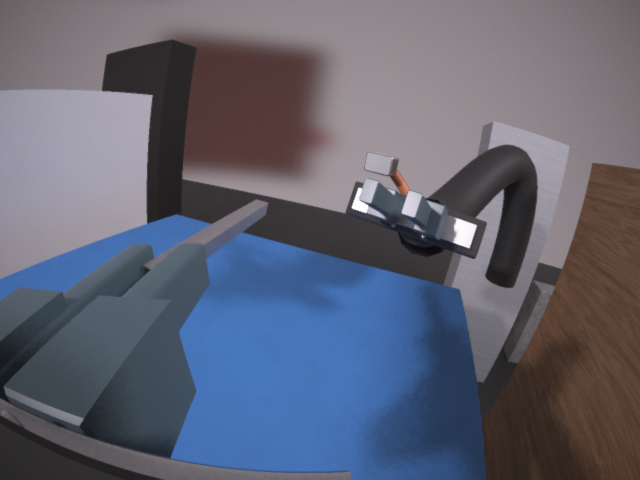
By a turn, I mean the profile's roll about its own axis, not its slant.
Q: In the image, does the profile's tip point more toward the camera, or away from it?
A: Away

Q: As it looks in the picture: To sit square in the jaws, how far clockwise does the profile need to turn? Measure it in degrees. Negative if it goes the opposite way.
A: -15
